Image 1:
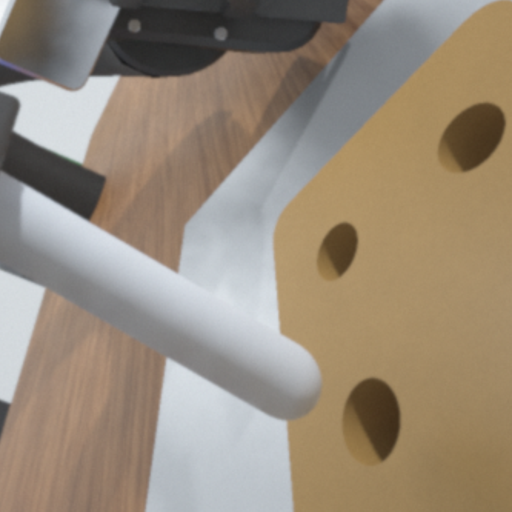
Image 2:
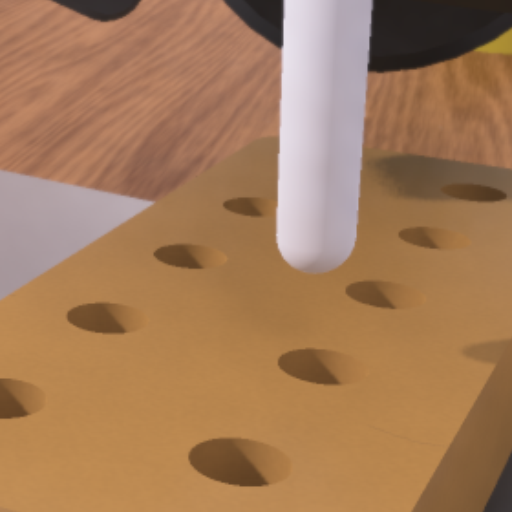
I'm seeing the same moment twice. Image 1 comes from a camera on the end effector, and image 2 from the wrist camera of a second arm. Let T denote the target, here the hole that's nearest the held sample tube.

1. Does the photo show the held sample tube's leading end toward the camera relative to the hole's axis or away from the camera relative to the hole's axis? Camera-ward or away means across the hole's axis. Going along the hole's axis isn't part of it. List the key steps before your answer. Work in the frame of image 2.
Image 2: tip at [314, 269], hole at [322, 366]
Image 1: tip at [312, 396], hole at [369, 420]
Let g be the gap along the axis, d the offset away from image 2's camera, and s the offset to the right in image 2
s ≈ -2.5 mm
In image 2 it looks 10.8 mm out along the axis: 0.92 g + 0.39 d = 10.8
In image 1 it looks 6.1 mm out along the axis: 0.78 g - 0.46 d + 0.42 s = 6.1
Solving: g = 10.7 mm, d = 2.5 mm
So: Away

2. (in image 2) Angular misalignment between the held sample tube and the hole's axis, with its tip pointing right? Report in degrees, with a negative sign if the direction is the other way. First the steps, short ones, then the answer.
Tip at [314, 269]
20 mm back along its center line: [323, 98]
If it were straight, that would be at [339, 92]
The difference has a component of 15.1 px left
At about 9.66 px/mm, that's 15.1 / 9.66 = 1.6 mm
Its rear end leans asin(1.6 / 20) = 5° that way, so its tip points right
So: 5

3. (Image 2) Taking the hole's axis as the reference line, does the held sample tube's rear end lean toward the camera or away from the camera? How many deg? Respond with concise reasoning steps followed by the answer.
Tip at [314, 269]
20 mm back along its center line: [323, 98]
If it were straight, that would be at [339, 92]
The difference has a component of 4.7 px toward the camera
At about 2.05 px/mm, that's 4.7 / 2.05 = 2.3 mm
Its rear end leans asin(2.3 / 20) = 7° that way, so its tip points away from the camera
So: Toward, 7°

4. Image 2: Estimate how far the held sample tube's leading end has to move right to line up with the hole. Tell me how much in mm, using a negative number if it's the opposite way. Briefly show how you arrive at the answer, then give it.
Tip at [314, 269], hole at [322, 366]
Gap along the axis ≈ 10.6 mm
Pushed straight in, it lands at [302, 355]
Its miss has a component of 22.0 px left
Scale that way ≈ 8.85 px/mm
Offset = 22.0 / 8.85 = 2.5 mm
So: 2.5
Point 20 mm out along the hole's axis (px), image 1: [228, 363]
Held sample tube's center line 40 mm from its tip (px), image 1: [14, 224]
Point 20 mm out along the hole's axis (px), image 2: [348, 198]
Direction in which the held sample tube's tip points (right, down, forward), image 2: [0.09, 0.85, 0.53]
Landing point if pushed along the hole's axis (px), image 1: [390, 427]

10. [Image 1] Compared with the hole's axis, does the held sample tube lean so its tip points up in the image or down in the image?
Down

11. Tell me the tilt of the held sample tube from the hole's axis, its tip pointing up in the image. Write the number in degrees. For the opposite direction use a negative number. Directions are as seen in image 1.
-8
